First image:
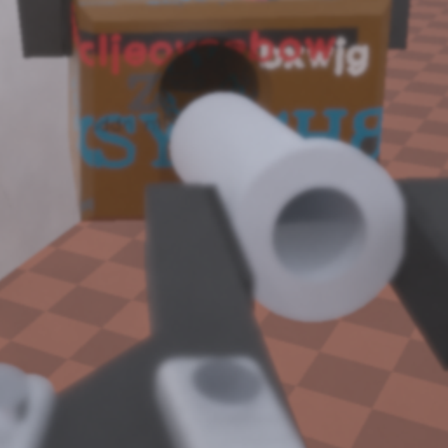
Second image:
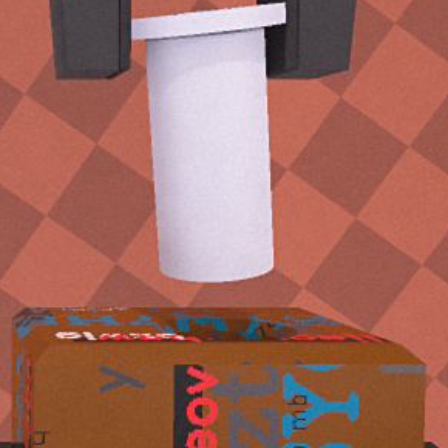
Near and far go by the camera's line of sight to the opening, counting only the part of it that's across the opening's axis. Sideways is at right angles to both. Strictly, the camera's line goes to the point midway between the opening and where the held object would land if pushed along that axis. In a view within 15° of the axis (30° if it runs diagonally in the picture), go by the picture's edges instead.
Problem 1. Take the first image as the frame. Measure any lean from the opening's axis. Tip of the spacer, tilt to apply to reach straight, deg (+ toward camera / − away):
5°
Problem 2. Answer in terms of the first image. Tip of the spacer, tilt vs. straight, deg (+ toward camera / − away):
-5°
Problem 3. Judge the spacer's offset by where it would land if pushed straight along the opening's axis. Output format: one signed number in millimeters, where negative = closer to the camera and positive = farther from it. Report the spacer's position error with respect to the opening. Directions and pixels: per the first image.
3
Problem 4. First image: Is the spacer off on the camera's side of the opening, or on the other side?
the other side
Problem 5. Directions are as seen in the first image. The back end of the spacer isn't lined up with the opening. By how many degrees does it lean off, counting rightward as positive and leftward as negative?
+10°
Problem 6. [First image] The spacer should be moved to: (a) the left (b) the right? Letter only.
b
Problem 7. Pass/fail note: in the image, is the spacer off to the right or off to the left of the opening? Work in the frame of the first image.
Off to the left
